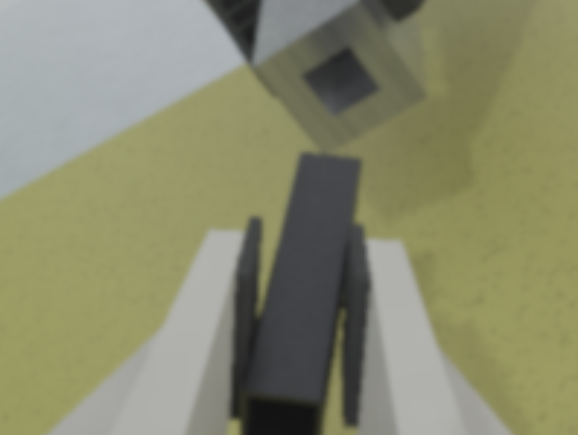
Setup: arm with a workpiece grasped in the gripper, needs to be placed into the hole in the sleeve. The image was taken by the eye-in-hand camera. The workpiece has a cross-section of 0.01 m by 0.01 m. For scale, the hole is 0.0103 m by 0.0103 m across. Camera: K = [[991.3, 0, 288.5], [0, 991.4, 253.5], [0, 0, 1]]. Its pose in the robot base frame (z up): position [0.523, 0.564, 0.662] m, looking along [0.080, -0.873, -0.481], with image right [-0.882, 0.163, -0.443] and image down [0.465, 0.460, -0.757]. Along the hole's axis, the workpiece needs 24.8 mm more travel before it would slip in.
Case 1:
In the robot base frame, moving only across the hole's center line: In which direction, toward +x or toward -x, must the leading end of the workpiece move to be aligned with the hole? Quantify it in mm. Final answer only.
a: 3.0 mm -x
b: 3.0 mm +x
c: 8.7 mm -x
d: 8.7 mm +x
a
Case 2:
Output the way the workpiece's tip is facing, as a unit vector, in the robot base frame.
[-0.35, -0.94, 0.03]
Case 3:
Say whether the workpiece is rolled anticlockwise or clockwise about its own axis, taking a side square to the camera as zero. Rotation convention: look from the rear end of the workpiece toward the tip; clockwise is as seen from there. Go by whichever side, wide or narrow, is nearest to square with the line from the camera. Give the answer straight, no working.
Anticlockwise
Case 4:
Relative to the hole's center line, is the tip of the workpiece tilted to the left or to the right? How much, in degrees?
Right, 5.2°
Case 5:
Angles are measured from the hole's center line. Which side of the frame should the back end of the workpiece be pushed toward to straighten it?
Right
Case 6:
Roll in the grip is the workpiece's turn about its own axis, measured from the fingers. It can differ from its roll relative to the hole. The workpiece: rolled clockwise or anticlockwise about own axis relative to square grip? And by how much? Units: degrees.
0.0°
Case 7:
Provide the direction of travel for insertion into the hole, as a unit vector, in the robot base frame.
[-0.27, -0.96, 0.08]
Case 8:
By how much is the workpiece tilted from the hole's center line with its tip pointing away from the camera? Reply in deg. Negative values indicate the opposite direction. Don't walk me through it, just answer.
1.0
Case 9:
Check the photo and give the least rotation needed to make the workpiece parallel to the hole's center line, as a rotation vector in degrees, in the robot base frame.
[-3, 1, 4]
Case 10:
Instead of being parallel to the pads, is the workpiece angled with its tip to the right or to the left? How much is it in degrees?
Right, 5.2°
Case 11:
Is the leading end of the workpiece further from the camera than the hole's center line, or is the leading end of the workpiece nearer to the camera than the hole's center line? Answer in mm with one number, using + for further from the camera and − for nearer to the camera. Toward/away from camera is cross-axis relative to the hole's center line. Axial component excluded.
3.9
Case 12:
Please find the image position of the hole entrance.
(340, 82)
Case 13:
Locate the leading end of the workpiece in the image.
(328, 181)
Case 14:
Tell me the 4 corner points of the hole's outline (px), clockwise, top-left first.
(300, 75), (349, 45), (381, 89), (333, 117)
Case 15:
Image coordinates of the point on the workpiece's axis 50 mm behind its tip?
(283, 411)
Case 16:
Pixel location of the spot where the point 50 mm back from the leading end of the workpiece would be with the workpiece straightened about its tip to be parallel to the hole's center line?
(321, 418)
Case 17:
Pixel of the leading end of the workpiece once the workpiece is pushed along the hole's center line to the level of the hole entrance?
(331, 101)
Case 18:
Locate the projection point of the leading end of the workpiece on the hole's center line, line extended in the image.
(339, 160)
